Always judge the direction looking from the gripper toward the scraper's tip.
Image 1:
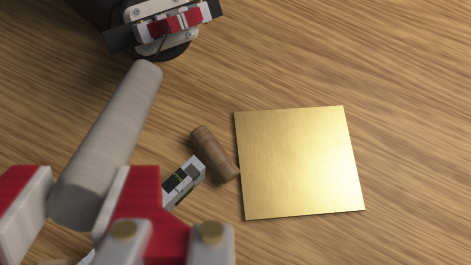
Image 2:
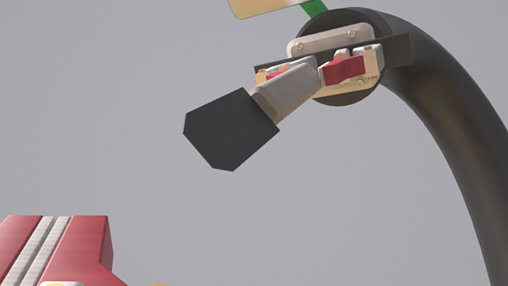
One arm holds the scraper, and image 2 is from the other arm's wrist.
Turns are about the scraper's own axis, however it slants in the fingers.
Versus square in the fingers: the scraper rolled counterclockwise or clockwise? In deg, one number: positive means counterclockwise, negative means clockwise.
-30
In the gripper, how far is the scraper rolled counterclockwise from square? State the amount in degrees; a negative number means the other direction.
-30
